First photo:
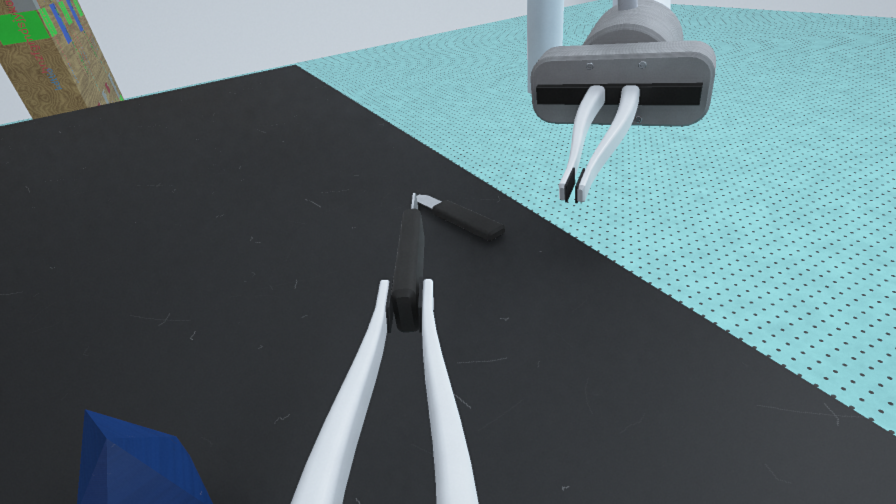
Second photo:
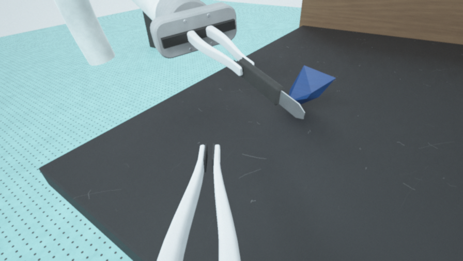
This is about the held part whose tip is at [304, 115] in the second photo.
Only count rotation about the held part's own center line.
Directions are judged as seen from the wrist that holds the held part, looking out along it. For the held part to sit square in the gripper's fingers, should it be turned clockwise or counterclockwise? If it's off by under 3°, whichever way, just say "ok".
clockwise
